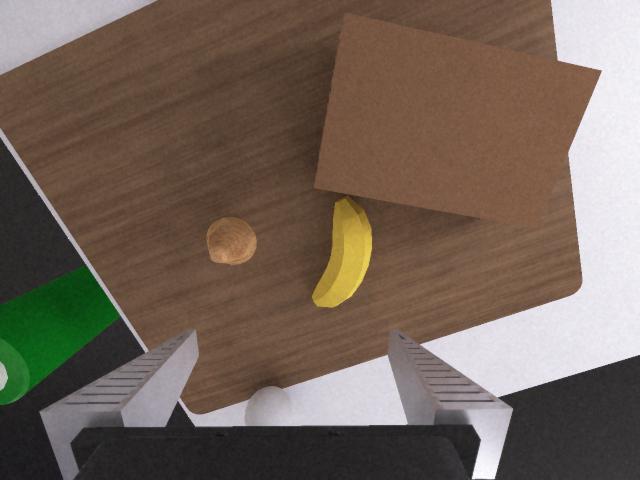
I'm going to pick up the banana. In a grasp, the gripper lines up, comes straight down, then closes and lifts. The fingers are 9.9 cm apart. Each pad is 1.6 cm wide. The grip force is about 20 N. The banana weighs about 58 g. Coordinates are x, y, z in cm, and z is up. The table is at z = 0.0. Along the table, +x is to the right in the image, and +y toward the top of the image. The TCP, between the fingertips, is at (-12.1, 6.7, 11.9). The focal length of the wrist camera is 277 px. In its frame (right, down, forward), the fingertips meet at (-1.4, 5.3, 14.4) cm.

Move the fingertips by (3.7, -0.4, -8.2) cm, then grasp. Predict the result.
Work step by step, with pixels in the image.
Open fingertips: (285, 281) and (407, 282)
Their height above the table: 3.7 cm
Way in: clear.
Between the pads: nothing. They close 0.7 cm short of it.
Answer: The fingers miss it, and close on air.
